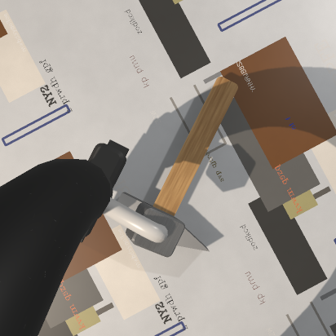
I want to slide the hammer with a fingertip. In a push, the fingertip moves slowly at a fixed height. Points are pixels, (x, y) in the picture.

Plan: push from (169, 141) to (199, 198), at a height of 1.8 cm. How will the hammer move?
It slides, and turns clockwise by about 40° (seen from above).
